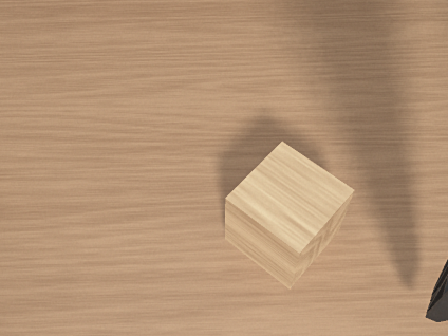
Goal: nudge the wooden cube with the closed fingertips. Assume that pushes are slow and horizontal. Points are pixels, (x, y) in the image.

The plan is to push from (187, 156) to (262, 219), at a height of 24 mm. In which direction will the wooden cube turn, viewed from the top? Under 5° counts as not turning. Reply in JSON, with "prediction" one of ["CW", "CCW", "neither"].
{"prediction": "CCW"}
